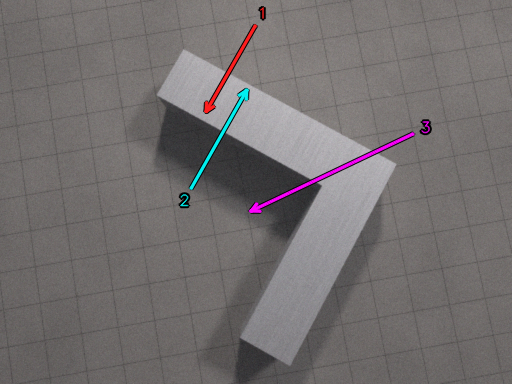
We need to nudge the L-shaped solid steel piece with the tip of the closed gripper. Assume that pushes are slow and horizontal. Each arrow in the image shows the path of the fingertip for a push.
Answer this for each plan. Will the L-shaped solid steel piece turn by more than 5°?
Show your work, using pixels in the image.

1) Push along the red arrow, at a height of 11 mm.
Center of mass: (286, 189)
Path: (255, 25) to (206, 111)
Looking along the push, its line passes 54 mm right of the center of mass.
Pushing on the right turns it counterclockwise.
Answer: Yes
